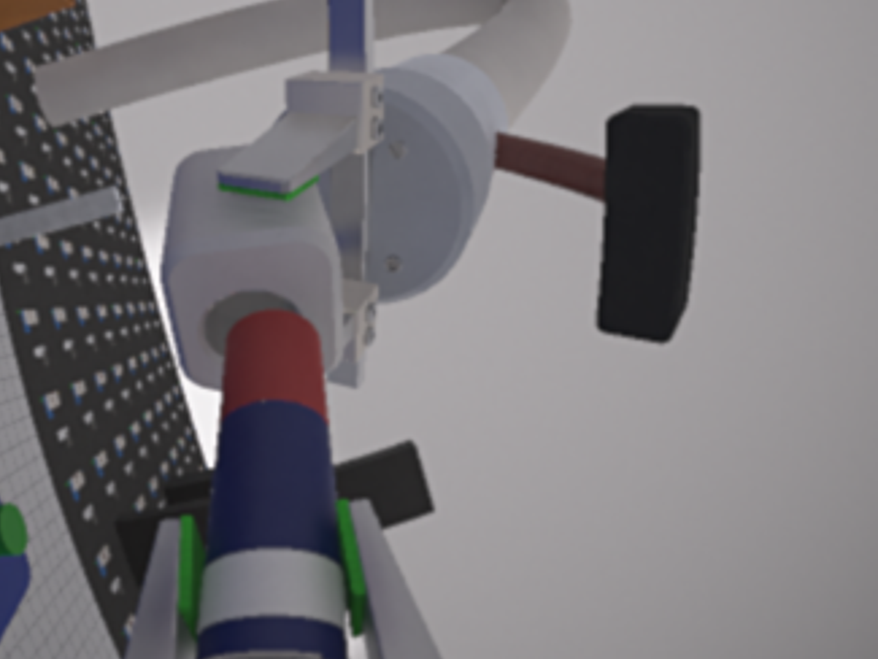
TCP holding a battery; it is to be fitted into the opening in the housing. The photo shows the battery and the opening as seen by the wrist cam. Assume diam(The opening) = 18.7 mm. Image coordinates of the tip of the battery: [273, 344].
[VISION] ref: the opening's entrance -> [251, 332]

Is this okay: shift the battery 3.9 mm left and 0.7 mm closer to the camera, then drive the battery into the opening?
No. Tilt the battery's back end 4.4 degrees right, pivoting on its tip. Then make that move, and push it straight in.
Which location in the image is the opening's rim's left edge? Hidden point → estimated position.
[204, 337]
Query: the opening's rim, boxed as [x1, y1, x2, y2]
[203, 294, 299, 367]
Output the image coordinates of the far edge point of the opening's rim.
[255, 367]
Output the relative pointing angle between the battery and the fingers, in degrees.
4.4 degrees
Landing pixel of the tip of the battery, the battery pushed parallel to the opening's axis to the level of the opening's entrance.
[271, 333]
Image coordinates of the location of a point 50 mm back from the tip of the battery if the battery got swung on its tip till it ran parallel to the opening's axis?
[302, 575]
